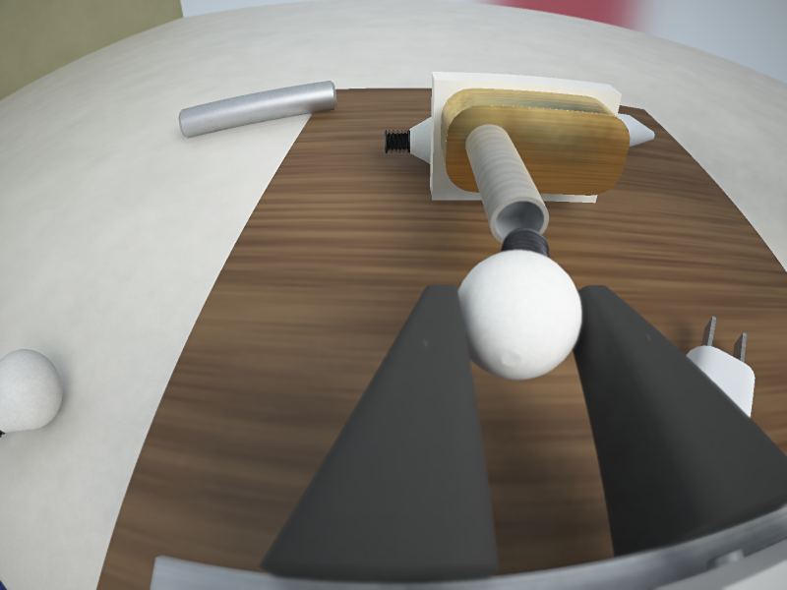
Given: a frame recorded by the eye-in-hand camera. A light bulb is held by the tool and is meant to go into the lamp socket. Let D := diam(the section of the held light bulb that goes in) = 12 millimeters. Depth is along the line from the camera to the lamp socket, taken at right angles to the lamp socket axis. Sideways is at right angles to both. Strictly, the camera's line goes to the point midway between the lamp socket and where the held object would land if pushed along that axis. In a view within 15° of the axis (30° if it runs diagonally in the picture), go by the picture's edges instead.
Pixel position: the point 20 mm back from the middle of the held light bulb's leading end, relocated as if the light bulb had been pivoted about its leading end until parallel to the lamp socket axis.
[545, 306]
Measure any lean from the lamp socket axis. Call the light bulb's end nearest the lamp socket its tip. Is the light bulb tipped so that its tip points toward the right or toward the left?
Its tip points toward the right.
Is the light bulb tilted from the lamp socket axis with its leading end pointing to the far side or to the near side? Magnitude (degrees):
15 degrees to the far side
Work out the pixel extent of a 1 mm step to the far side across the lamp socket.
3.0
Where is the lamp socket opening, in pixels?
[519, 222]
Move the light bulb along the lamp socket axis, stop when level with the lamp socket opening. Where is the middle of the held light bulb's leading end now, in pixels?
[516, 224]
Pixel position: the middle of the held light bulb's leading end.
[525, 248]
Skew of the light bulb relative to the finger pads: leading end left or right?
Right
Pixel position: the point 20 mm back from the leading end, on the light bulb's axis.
[520, 294]
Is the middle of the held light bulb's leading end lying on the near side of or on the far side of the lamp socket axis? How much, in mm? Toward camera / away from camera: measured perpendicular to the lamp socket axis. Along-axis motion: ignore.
0.2 mm to the far side
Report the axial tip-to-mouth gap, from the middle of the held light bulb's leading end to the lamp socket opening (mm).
10.1
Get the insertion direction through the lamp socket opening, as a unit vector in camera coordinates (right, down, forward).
[0.00, -0.70, 0.71]
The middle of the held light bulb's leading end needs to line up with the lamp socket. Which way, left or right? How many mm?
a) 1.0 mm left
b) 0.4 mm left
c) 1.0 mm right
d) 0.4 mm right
c
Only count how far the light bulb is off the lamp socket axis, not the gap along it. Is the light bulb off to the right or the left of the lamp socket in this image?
The left
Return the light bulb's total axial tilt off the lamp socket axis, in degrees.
19
